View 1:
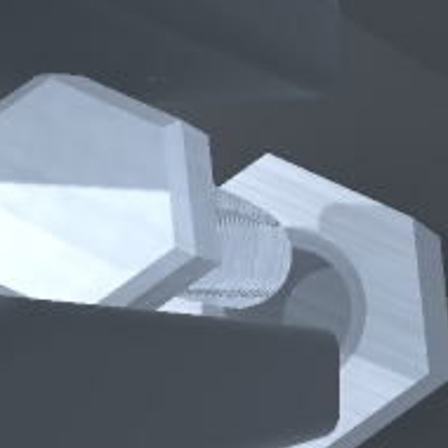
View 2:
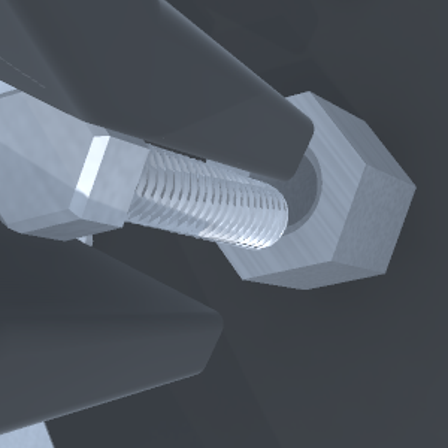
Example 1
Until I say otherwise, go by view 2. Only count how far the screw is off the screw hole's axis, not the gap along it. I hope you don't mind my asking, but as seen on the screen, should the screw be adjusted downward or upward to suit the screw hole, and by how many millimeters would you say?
Upward, 3 mm
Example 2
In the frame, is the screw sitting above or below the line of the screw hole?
Below
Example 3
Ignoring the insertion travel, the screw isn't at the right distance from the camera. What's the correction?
Move it farther from the camera.
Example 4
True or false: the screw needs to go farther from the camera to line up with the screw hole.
True
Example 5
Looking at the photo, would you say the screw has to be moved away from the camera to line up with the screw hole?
Yes
